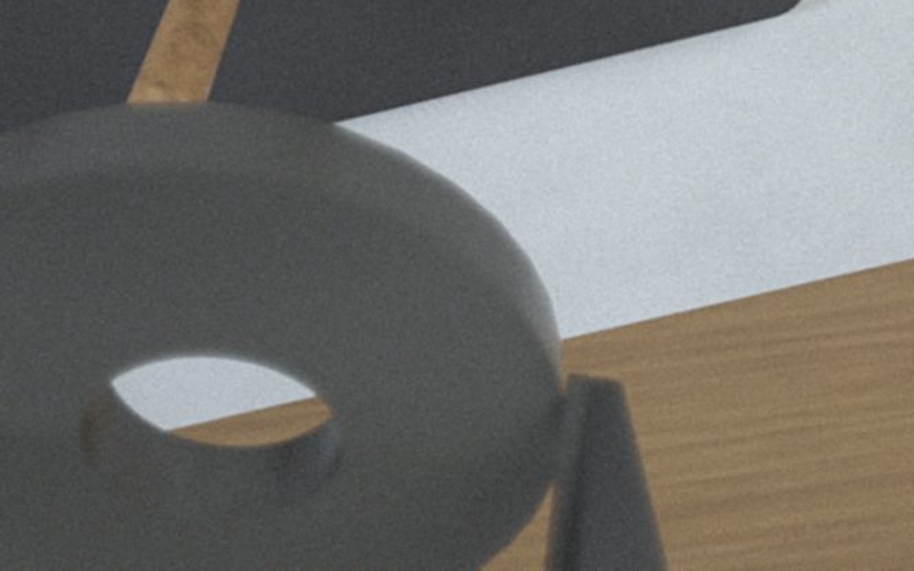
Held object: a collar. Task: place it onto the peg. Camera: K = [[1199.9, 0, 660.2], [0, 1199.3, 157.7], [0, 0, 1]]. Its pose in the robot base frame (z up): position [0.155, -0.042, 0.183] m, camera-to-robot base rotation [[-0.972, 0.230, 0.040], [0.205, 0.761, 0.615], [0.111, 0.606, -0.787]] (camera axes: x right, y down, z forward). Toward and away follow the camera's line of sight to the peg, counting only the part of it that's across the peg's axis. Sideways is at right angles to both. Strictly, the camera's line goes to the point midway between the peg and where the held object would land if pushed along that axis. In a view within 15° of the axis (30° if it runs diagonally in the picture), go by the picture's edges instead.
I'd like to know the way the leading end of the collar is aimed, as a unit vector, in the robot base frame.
[0.00, 0.00, -1.00]
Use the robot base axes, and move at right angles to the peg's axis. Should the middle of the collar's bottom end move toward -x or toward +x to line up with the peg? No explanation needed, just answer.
+x
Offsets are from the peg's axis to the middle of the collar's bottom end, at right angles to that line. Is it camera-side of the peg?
Yes.
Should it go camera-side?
No.
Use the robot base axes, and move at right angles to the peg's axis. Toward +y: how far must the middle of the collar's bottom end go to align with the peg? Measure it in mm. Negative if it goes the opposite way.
-1
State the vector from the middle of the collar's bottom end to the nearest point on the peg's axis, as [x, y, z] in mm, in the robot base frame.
[12.8, -0.5, 0.0]
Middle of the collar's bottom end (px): (231, 369)
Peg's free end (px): (162, 116)
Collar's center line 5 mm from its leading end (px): (218, 425)
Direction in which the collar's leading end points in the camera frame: [-0.11, -0.61, 0.79]
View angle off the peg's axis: 38°
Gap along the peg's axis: 35 mm
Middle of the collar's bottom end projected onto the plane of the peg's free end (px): (295, 88)
